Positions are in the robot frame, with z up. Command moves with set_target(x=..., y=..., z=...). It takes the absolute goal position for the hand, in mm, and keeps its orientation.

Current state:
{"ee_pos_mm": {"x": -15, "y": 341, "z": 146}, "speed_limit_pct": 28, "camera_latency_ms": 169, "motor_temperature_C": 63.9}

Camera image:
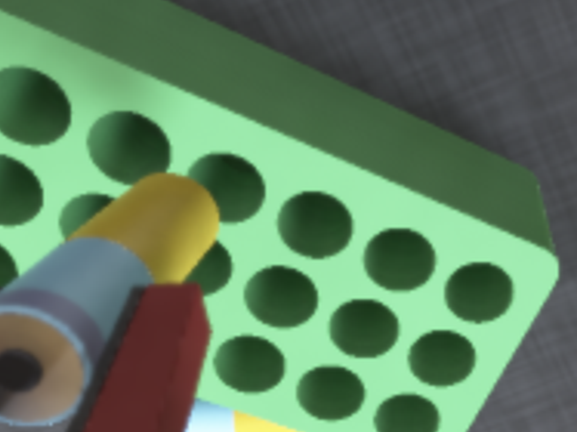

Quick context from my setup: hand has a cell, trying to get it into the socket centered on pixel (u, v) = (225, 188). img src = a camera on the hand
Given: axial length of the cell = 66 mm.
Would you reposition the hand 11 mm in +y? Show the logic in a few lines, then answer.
Now at {"x": -15, "y": 341, "z": 146}
Move by {"x": 0, "y": 11, "z": 0}
x: -15 + 0 = -15
y: 341 + 11 = 352
z: 146 + 0 = 146
So: set_target(x=-15, y=352, z=146)

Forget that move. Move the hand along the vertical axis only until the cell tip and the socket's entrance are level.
set_target(x=-15, y=341, z=102)

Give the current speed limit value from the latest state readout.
28%
